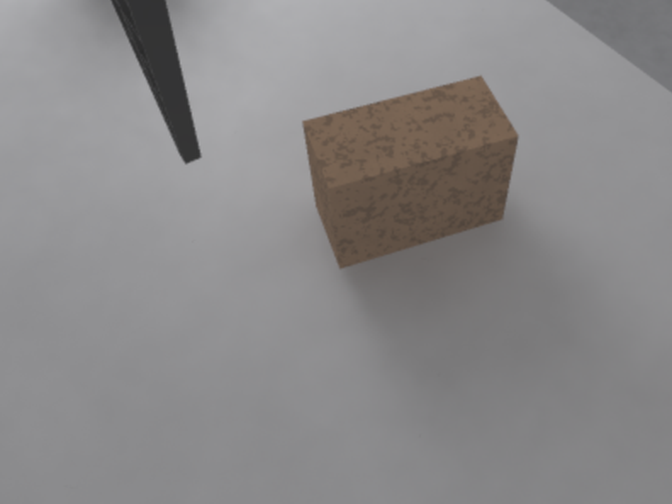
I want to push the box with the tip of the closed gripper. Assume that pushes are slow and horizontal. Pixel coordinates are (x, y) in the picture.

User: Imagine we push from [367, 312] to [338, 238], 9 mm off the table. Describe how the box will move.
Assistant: It slides, and turns clockwise by about 25° (seen from above).
